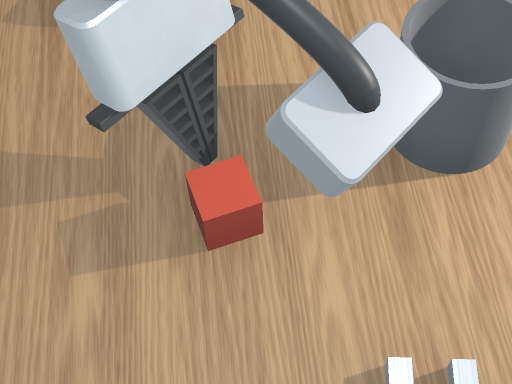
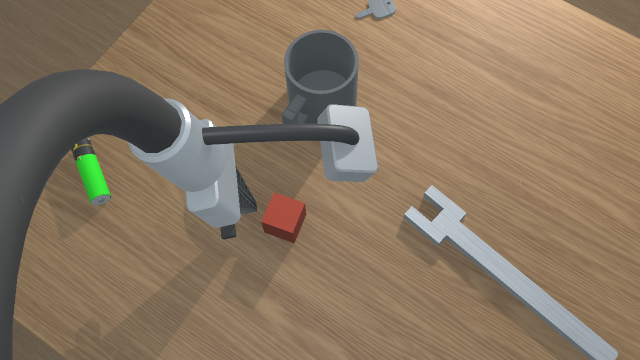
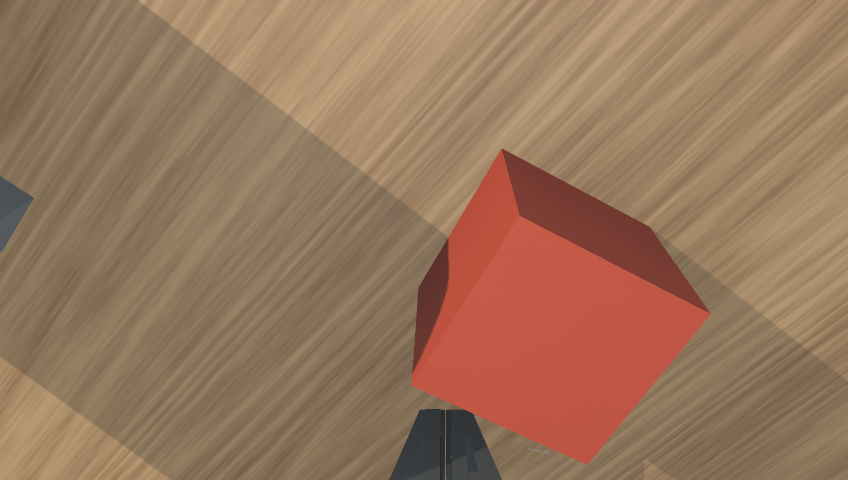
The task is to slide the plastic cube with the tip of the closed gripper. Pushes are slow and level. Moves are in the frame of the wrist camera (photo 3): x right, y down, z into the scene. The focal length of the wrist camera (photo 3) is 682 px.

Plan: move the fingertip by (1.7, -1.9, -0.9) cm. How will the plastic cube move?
It slides, and turns counterclockwise by about 25° (seen from above).
